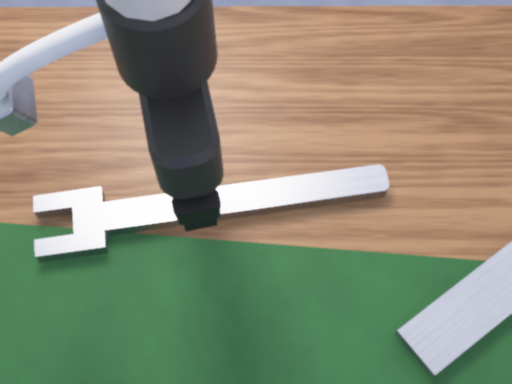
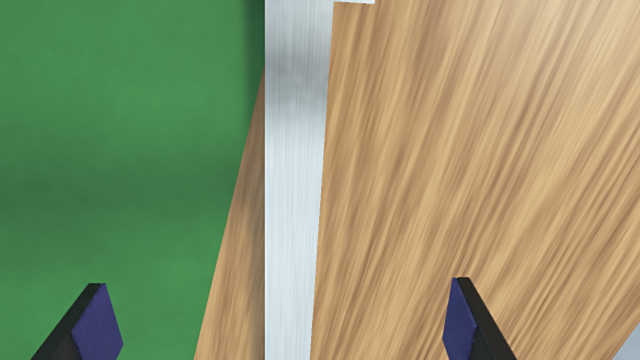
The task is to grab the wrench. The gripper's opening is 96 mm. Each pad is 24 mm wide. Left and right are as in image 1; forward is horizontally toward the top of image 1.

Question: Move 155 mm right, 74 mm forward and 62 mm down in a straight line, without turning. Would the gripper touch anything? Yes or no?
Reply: No
